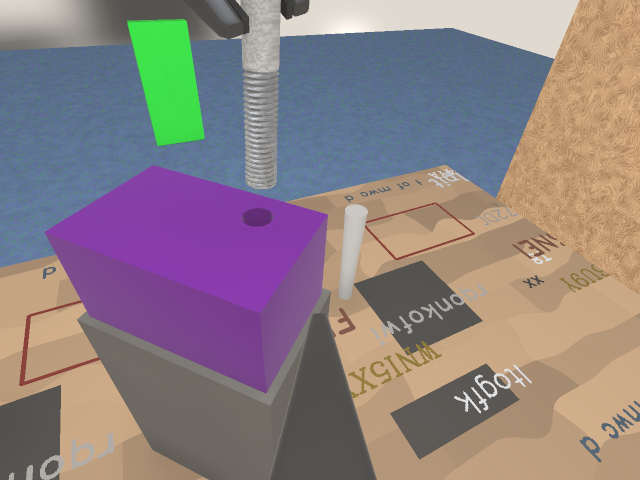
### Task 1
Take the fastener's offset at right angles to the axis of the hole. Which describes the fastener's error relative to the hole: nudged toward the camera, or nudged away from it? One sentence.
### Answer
It's nudged toward the camera.
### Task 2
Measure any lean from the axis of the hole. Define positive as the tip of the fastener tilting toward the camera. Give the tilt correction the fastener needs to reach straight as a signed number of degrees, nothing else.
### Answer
-3
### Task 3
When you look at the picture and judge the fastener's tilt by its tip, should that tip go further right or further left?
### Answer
The tip should go further right.
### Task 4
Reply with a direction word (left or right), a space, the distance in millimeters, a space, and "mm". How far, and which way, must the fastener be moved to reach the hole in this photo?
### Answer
left 1.9 mm
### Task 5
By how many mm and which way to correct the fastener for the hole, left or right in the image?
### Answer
1.9 mm left
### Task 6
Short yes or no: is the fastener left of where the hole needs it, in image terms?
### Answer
No
